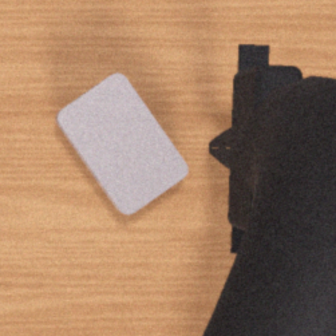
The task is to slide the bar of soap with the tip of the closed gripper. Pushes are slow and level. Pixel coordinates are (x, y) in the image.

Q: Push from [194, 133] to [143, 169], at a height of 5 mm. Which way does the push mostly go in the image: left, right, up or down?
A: left

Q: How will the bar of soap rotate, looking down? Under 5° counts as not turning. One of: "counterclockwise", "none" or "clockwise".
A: clockwise
